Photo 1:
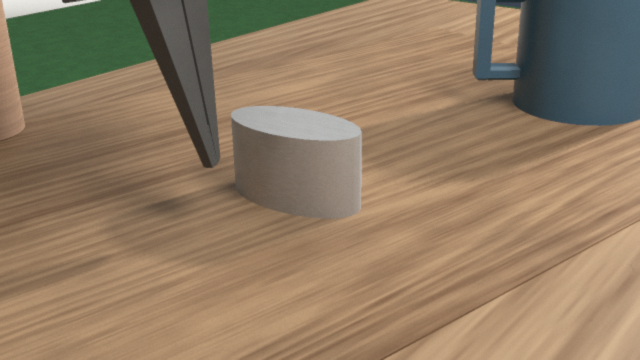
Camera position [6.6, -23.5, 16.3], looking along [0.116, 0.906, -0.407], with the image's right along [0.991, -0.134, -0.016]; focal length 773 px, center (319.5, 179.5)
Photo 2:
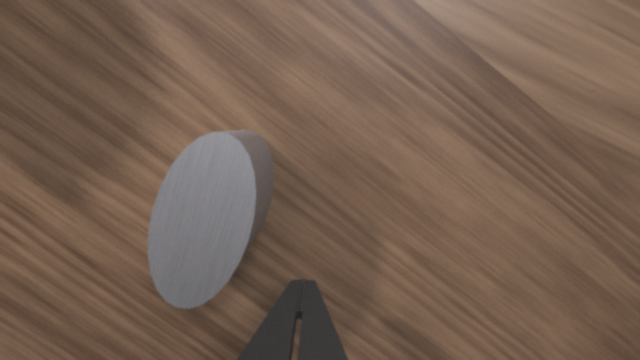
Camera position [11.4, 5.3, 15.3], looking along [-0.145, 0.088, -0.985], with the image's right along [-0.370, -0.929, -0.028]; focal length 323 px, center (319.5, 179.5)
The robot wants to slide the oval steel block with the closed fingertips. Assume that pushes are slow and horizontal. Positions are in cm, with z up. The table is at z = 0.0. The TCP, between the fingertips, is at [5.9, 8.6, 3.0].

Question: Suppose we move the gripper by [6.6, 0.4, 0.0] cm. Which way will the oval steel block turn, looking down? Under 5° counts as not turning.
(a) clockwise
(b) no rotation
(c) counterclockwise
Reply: c
